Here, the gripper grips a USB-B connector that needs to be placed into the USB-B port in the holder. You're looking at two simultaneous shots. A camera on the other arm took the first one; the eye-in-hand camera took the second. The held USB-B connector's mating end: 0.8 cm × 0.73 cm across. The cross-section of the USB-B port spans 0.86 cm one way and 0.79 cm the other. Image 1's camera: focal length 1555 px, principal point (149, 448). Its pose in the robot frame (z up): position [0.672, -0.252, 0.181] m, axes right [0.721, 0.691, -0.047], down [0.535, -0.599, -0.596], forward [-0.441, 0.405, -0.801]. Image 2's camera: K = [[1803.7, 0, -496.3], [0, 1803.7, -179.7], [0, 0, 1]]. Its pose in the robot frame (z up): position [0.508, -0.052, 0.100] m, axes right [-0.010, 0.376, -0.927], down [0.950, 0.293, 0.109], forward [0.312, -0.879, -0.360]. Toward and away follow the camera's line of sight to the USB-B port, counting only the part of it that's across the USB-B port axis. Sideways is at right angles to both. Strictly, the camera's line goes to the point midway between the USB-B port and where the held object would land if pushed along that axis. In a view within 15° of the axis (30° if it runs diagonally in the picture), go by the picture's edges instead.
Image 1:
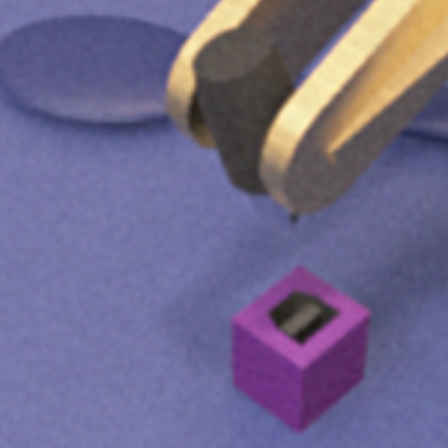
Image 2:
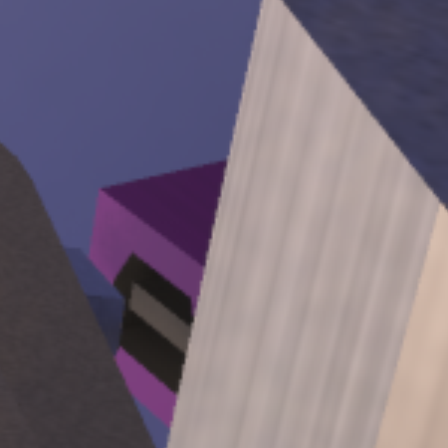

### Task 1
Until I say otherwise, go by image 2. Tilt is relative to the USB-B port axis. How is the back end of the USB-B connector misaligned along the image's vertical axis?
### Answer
Tilted up
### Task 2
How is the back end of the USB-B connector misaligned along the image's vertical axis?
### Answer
Tilted up
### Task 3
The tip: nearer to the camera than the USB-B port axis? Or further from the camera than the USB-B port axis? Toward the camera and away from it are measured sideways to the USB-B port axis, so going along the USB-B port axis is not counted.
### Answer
Nearer
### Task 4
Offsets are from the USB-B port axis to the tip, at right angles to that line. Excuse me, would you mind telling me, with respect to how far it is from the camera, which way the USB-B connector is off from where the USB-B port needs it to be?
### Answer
Too near the camera
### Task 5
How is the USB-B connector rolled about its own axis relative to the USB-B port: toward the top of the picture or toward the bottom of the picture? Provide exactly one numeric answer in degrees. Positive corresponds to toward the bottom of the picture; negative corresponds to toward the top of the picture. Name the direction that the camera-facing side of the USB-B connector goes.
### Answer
2
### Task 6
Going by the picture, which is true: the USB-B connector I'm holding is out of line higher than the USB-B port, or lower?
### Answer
higher
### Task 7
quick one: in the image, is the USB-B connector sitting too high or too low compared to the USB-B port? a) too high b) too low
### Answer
a
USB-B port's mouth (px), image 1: (301, 315)
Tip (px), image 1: (294, 230)
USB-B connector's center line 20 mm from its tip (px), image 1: (255, 120)
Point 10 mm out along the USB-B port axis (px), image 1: (303, 266)
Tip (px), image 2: (85, 320)
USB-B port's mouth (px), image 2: (152, 321)
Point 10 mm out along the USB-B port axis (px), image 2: (36, 352)
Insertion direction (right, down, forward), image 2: [0.93, -0.11, 0.36]
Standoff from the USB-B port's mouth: 10.1 mm
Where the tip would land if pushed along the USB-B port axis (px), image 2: (207, 289)
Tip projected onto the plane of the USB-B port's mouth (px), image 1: (292, 280)
